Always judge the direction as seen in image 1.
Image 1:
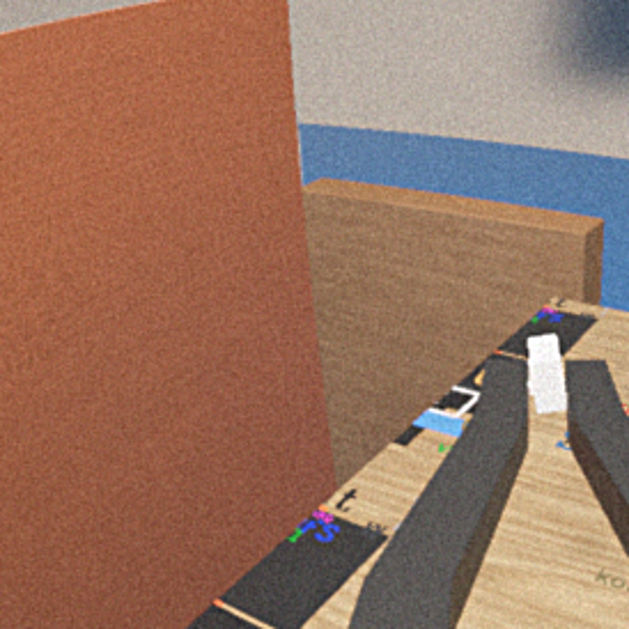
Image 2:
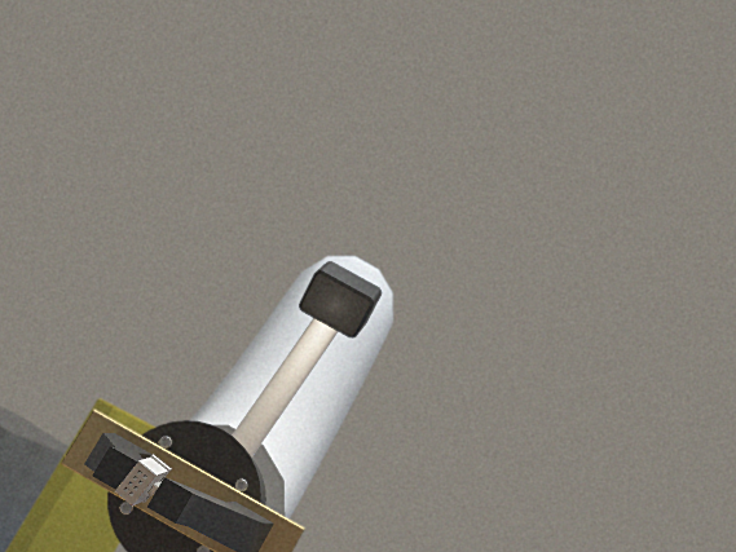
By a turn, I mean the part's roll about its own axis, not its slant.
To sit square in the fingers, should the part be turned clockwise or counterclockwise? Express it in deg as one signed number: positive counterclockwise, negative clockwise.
-9
